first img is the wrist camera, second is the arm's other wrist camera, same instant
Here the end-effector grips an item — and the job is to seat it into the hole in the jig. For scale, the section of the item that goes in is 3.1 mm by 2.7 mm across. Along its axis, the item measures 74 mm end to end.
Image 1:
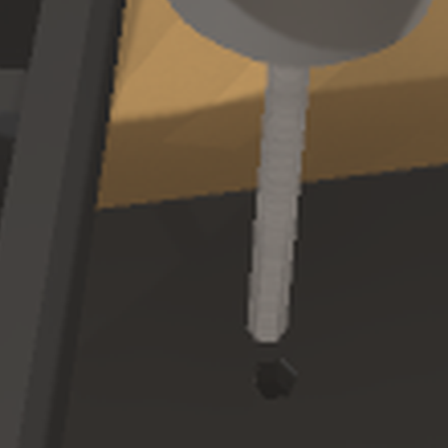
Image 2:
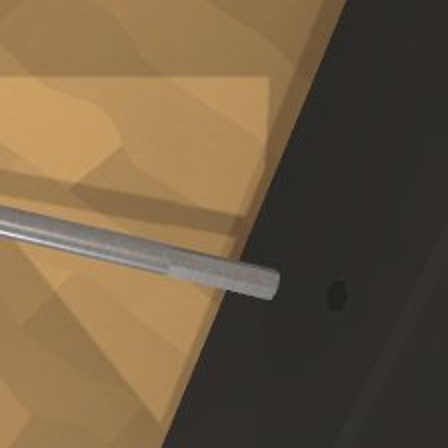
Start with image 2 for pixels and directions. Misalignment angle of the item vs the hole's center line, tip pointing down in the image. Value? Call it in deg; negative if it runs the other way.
8
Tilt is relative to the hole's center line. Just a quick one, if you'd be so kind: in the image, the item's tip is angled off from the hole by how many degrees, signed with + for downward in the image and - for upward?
+8°
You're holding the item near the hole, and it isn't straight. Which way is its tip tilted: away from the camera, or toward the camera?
toward
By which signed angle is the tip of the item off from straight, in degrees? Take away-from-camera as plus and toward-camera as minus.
-12°
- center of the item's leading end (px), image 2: (274, 285)
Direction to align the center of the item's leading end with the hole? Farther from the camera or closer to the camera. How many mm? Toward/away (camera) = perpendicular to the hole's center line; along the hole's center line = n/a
closer, 2.1 mm
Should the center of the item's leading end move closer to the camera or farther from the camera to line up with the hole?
closer
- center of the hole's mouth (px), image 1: (274, 379)
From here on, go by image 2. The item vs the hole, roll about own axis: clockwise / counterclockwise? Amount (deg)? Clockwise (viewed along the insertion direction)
clockwise, 16 degrees
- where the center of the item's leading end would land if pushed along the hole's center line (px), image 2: (322, 290)
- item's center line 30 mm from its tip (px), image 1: (290, 42)
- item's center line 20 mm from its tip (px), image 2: (61, 235)
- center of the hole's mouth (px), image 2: (335, 296)
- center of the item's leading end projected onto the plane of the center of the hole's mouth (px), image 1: (260, 357)
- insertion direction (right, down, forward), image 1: [-0.09, 0.65, 0.76]
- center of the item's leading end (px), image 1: (266, 330)
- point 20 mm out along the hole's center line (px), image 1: (303, 256)
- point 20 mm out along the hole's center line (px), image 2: (126, 274)
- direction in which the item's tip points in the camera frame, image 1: [-0.05, 0.82, 0.57]
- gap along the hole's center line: 4.7 mm
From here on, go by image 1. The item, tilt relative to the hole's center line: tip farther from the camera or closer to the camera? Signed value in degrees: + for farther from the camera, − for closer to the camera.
-13
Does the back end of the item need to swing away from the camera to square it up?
No
